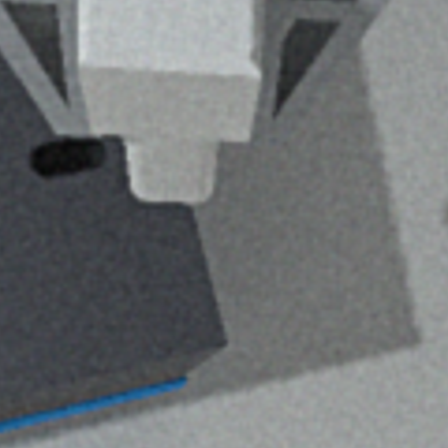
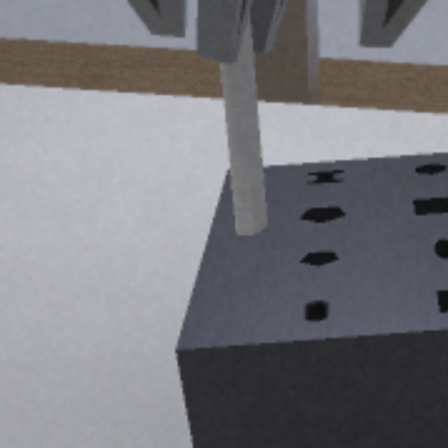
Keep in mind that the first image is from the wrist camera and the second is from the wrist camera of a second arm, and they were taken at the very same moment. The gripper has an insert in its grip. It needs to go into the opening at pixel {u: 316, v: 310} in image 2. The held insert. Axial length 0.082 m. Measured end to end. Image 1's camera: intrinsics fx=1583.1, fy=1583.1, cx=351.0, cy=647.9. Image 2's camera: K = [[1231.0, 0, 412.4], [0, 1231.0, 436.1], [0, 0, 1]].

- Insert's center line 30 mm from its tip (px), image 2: (240, 93)
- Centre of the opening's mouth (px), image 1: (69, 155)
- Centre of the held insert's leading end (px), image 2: (252, 229)

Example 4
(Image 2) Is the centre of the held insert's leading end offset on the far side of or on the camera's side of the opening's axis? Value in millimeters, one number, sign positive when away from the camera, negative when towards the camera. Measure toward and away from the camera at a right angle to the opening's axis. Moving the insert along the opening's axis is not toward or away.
-8.2

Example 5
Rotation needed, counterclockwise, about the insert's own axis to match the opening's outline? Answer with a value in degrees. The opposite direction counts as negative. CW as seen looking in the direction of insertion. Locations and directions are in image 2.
16.1
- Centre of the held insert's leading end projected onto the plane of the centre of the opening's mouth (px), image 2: (266, 330)

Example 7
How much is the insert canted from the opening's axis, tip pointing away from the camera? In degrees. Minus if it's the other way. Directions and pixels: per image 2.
-6.8

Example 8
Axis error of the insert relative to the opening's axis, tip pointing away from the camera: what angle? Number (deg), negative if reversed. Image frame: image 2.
-6.8
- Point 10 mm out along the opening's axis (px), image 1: (73, 139)
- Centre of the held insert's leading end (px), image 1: (172, 183)
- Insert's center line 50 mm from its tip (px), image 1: (171, 79)
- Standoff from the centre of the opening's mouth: 25.5 mm
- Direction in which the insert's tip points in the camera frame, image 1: [-0.11, -0.07, 0.99]
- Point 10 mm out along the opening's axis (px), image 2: (312, 272)
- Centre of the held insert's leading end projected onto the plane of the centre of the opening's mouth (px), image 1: (150, 219)

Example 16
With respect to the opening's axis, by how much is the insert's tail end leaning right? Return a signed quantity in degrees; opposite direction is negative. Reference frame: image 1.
-7.3

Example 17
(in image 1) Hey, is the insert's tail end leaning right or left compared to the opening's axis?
Left
